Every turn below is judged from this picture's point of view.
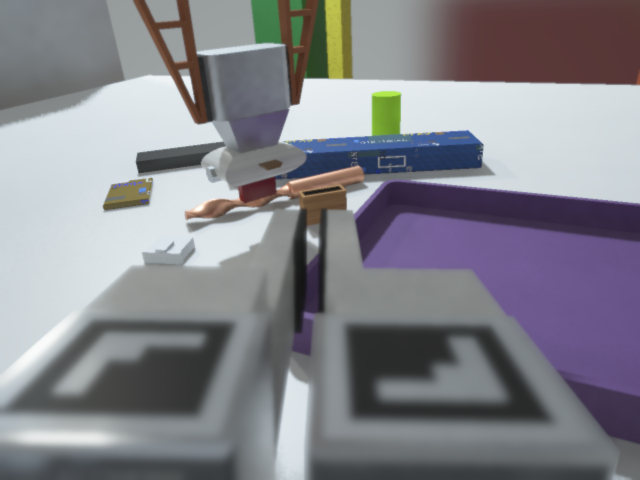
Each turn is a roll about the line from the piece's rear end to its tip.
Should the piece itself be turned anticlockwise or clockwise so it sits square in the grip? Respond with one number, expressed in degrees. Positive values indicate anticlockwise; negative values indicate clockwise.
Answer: 0
